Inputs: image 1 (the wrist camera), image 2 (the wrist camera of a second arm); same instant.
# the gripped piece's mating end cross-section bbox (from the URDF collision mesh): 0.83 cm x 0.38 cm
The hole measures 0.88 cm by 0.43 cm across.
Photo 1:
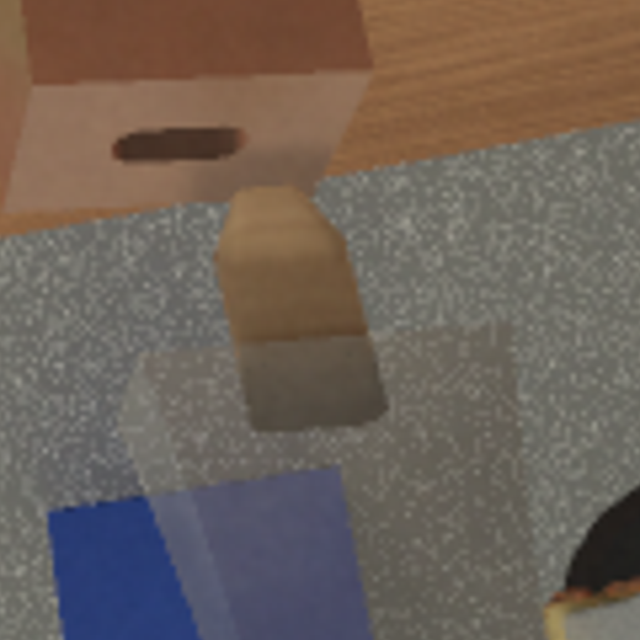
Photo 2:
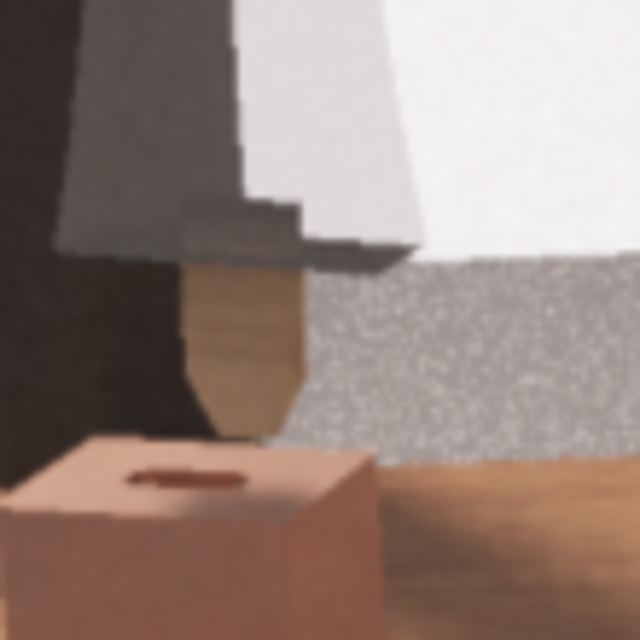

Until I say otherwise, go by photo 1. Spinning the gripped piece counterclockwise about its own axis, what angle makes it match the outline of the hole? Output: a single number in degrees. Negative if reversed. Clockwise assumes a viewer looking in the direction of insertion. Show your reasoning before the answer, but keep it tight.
Across its tip, its midline runs from (233, 196) to (298, 191)
Matched to the hole, that would run from (233, 196) to (298, 191)
So it's rolled about 0°
Answer: 0
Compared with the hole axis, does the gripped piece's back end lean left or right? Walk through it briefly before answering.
Tip at (265, 194)
20 mm back along its center line: (336, 487)
If it were straight, that would be at (323, 491)
The difference has a component of 14.0 px right
At about 17.31 px/mm, that's 14.0 / 17.31 = 0.8 mm
Its back end leans asin(0.8 / 20) = 2° that way, so its tip points left
Answer: Right
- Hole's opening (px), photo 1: (179, 145)
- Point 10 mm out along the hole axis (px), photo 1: (204, 285)
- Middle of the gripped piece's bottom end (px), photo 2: (248, 433)
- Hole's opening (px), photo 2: (186, 479)
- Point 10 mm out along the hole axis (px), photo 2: (173, 334)
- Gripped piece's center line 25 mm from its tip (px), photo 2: (235, 56)
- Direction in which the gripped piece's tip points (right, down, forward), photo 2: [0.00, 0.92, 0.38]
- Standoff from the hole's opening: 3.6 mm
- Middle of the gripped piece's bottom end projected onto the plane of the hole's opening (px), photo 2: (252, 484)
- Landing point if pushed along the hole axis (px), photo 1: (256, 145)
